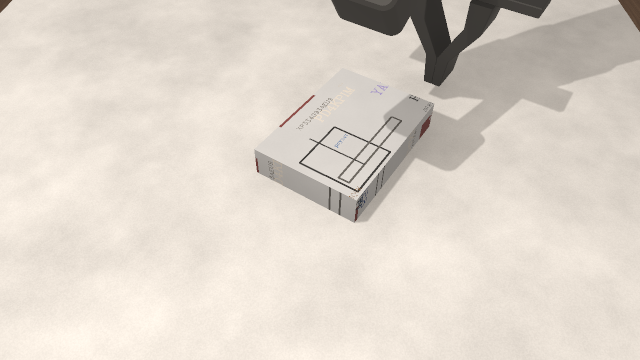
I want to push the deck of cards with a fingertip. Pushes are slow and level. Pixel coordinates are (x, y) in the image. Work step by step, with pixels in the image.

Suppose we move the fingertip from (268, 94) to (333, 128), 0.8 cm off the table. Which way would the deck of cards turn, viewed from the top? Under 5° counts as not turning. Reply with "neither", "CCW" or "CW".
Center of mass: (347, 137)
Looking along the push, its line passes 0.2 cm left of the center of mass.
That leaves almost no lever to turn it.
Answer: neither
